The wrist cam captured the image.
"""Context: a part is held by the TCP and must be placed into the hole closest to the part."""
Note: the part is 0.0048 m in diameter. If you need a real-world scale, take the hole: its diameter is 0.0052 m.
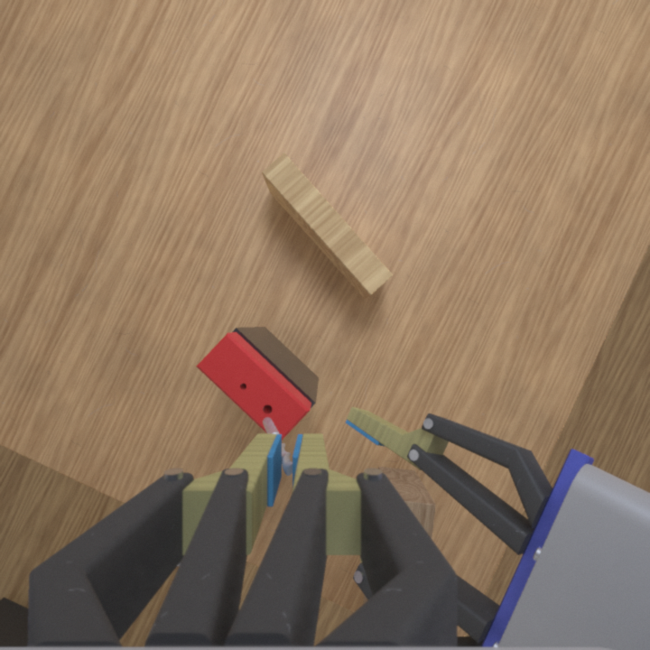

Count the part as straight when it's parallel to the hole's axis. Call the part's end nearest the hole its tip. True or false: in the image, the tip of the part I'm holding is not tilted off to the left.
False

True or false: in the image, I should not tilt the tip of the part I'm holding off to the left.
True

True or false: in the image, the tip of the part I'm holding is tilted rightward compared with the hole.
False

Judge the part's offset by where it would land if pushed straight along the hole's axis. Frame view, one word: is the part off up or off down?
down

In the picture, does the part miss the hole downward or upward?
It misses downward in the picture.

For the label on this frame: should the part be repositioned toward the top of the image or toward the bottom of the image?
Top

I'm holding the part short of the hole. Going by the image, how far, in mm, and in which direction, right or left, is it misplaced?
2 mm, right

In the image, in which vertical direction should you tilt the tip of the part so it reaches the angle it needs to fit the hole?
Up

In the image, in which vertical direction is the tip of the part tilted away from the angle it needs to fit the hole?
Down
